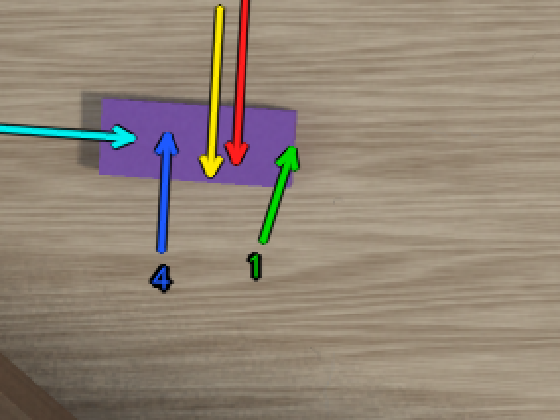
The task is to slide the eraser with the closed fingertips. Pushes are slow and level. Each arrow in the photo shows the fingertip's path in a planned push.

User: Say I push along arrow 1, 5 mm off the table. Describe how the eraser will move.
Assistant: It slides, and turns counterclockwise by about 30° (seen from above).
